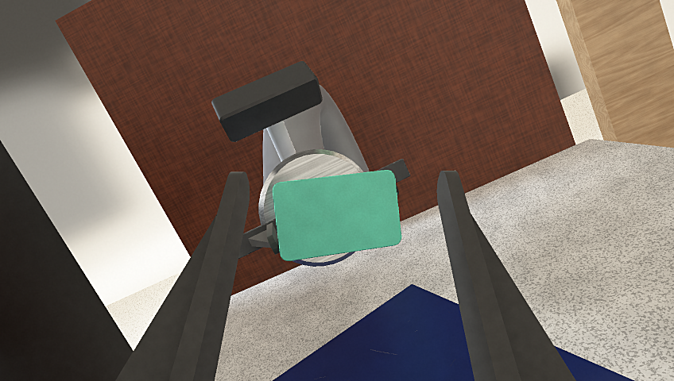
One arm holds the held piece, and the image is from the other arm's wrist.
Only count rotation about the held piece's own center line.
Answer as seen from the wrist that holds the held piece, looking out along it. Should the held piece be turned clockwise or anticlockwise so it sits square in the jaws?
Clockwise

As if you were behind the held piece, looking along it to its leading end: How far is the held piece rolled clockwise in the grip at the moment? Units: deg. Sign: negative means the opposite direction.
-18.3

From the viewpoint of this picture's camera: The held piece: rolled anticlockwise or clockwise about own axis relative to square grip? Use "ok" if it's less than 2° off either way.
Clockwise
